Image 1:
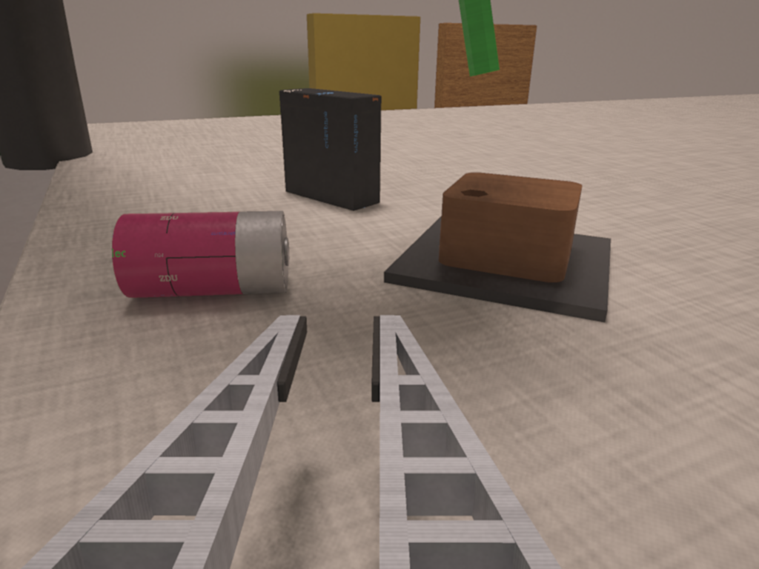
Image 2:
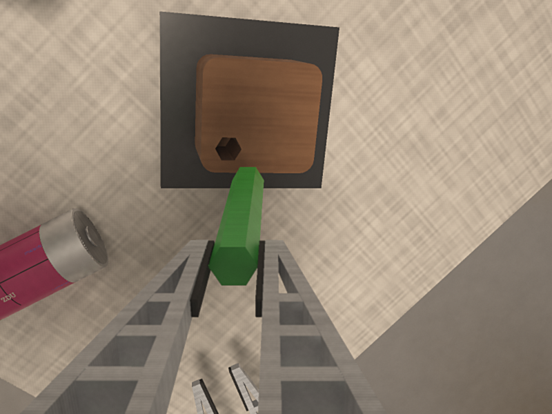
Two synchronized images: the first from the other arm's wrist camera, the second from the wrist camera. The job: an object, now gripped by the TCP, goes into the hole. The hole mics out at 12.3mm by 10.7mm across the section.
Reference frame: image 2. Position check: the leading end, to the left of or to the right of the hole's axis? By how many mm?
0.0 mm

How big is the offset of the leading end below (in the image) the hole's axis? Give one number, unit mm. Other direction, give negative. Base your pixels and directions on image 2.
0.7

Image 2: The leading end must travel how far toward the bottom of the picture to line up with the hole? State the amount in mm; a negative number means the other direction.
-0.7

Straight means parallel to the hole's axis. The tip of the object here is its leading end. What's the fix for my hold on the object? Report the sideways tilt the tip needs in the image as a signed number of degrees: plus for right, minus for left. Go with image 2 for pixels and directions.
-14°

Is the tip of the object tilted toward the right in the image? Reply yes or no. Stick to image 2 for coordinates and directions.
yes

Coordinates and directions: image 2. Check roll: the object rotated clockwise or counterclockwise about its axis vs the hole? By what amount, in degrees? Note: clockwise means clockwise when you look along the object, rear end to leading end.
counterclockwise, 4°
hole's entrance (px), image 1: (474, 193)
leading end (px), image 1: (484, 73)
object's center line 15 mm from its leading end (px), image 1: (478, 31)
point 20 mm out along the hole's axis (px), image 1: (478, 145)
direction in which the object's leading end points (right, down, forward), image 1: [0.21, 0.92, 0.34]
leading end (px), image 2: (248, 180)
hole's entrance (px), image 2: (228, 149)
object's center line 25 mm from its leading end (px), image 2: (244, 202)
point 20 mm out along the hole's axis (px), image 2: (235, 159)
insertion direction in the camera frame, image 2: [-0.24, -0.35, 0.91]
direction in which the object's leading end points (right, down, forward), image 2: [0.00, -0.35, 0.94]
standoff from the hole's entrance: 47.7 mm
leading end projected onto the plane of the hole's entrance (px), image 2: (228, 150)
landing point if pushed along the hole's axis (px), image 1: (474, 193)

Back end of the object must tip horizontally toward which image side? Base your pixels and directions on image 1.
Right
